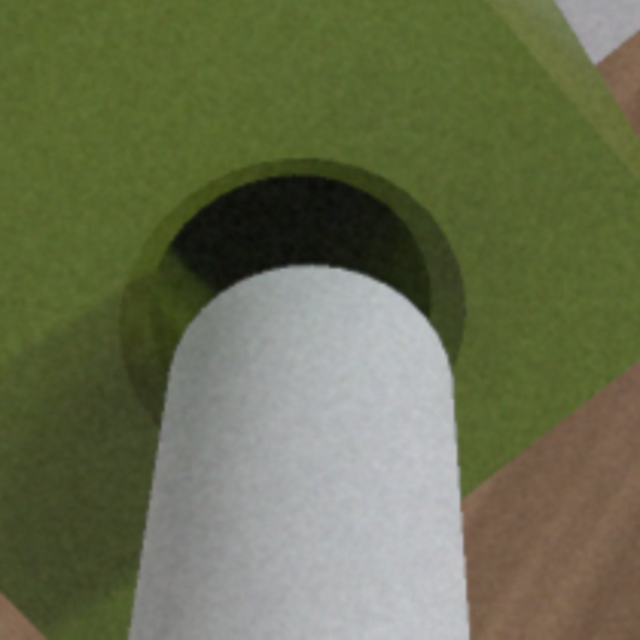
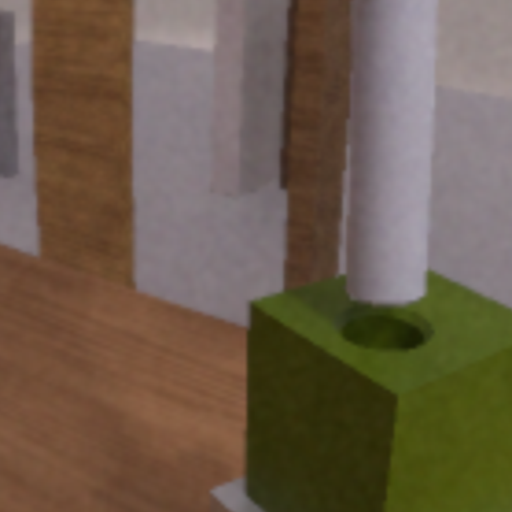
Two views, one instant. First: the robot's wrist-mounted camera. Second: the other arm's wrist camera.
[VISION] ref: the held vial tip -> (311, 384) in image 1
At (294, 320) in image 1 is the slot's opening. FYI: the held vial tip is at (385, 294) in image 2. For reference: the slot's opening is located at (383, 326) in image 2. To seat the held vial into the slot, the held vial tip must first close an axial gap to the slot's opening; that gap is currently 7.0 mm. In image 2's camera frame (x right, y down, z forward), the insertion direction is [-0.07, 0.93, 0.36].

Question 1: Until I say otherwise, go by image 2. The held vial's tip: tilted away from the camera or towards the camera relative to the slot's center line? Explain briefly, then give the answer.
If it were straight, the held vial would be seen about 65° from end-on
It's seen about 72° from end-on
Its back end leans 72 - 65 = 7° away from the camera, so its tip points towards the camera
=> towards
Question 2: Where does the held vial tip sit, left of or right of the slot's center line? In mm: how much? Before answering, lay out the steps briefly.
Tip at (385, 294), slot at (383, 326)
Gap along the axis ≈ 7.0 mm
Pushed straight in, it lands at (381, 327)
Its miss has a component of 1.3 px left
Scale that way ≈ 5.07 px/mm
Offset = 1.3 / 5.07 = 0.3 mm
=> left, 0.3 mm
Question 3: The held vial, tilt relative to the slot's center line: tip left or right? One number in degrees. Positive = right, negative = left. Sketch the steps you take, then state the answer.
Tip at (385, 294)
50 mm back along its center line: (394, 31)
If it were straight, that would be at (408, 34)
The difference has a component of 14.9 px left
At about 5.58 px/mm, that's 14.9 / 5.58 = 2.7 mm
Its back end leans asin(2.7 / 50) = 3° that way, so its tip points right
=> 3
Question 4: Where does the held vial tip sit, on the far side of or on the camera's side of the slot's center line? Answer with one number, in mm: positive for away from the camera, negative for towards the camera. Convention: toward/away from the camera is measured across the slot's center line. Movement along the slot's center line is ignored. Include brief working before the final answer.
Image 2: tip at (385, 294), slot at (383, 326)
Image 1: tip at (311, 384), slot at (294, 320)
Let g be the gap along the axis, d the offset away from image 2's camera, and s the offset to the right in image 2
s ≈ -0.3 mm
In image 2 it looks 6.1 mm out along the axis: 0.89 g + 0.45 d = 6.1
In image 1 it looks 0.2 mm across the axis (right is positive): -0.96 d + 0.29 s = 0.2
Solving: g = 7.0 mm, d = -0.3 mm
=> -0.3
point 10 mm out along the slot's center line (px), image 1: (311, 407)
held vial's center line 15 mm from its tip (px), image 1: (304, 548)
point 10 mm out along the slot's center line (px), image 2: (387, 280)
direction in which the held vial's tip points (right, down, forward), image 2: [-0.02, 0.97, 0.24]
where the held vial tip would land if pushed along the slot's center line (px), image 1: (298, 324)
